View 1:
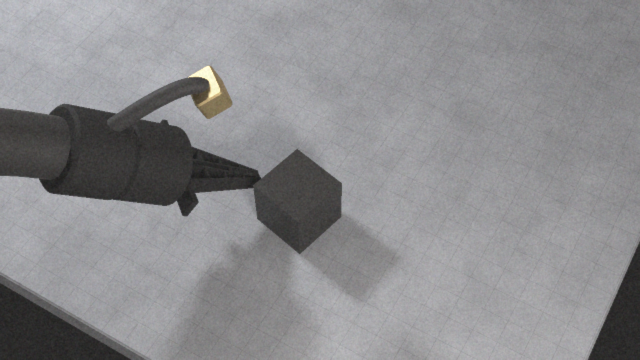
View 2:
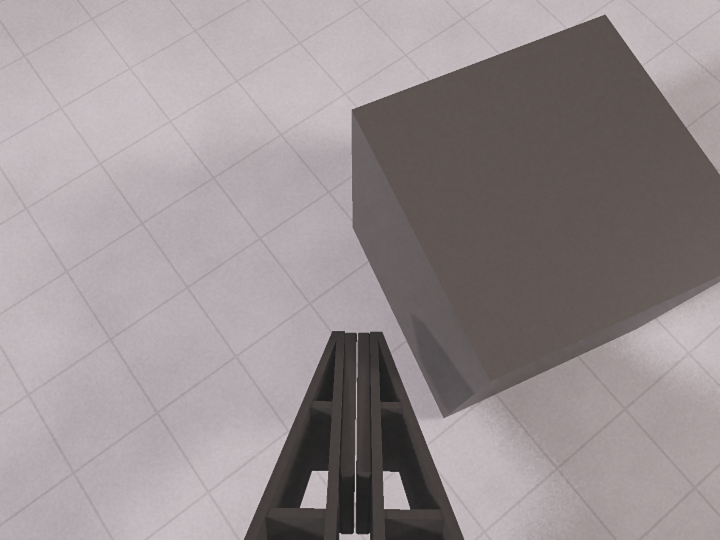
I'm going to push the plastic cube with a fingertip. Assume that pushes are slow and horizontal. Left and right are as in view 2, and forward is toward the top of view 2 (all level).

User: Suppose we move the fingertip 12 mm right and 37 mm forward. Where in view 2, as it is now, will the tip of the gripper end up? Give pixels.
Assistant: (411, 201)

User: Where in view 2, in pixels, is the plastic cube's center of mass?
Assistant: (516, 236)

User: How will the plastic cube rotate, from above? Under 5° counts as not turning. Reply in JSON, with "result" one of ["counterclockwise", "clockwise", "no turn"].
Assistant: {"result": "clockwise"}

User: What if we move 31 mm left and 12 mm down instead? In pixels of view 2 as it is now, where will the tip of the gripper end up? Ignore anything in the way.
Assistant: (221, 370)

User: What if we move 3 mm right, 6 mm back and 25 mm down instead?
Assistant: (367, 405)

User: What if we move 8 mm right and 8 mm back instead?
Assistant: (396, 396)

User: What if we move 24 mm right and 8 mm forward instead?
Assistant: (470, 323)
